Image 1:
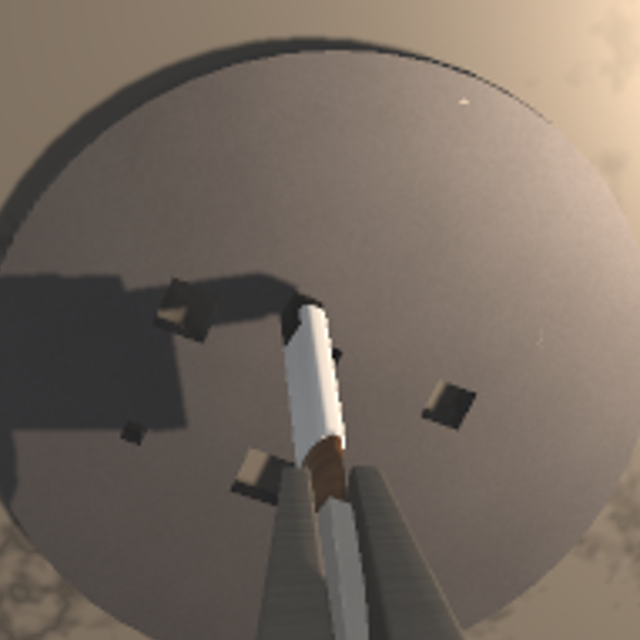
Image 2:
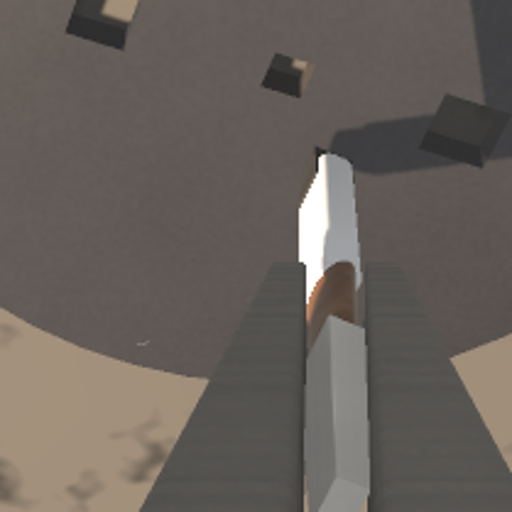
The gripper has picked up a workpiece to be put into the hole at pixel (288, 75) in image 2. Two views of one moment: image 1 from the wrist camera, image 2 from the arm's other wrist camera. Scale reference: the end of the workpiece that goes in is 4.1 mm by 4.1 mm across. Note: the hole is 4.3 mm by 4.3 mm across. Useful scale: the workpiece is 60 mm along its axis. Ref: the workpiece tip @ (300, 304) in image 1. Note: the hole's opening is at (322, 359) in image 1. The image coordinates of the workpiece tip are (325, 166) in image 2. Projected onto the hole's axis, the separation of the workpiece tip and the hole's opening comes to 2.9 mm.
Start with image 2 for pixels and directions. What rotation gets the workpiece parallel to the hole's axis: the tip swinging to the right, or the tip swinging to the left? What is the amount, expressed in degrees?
0°
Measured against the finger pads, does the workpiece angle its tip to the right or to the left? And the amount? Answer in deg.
Left, 1°
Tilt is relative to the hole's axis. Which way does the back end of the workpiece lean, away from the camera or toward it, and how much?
Toward the camera, 14 degrees.
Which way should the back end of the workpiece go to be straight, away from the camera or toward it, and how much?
Away from the camera, 14 degrees.
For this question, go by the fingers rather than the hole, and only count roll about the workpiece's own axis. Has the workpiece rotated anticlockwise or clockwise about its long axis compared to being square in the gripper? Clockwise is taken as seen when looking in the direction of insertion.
Clockwise
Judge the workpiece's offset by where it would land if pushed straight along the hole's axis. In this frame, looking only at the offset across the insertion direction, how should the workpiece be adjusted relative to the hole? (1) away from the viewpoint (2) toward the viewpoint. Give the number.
2
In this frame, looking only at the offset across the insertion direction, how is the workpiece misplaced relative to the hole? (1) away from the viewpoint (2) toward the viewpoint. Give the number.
1
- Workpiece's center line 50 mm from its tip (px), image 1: (339, 601)
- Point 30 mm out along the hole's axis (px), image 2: (284, 273)
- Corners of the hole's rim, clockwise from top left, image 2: (275, 52), (315, 65), (300, 98), (260, 86)
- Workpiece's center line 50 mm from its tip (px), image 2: (336, 432)
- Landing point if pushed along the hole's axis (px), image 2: (324, 149)
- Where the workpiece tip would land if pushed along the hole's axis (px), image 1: (298, 295)
